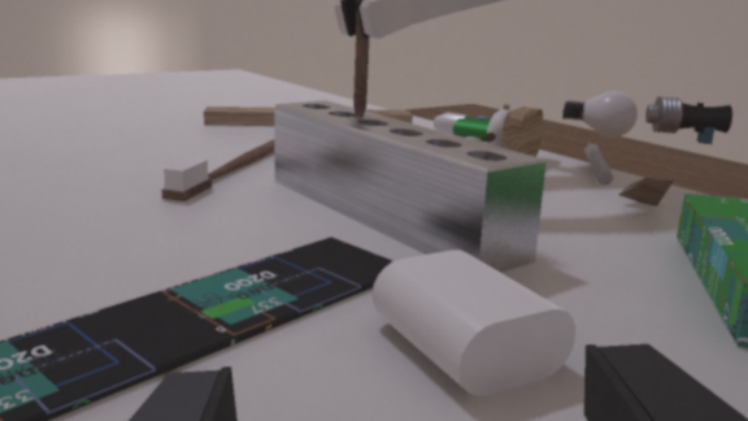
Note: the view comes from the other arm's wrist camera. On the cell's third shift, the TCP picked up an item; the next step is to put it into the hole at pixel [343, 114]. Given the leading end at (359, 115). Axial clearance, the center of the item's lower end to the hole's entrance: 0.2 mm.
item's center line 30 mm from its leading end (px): (362, 44)
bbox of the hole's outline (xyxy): [328, 111, 358, 117]
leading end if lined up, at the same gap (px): (343, 113)
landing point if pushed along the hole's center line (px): (359, 116)
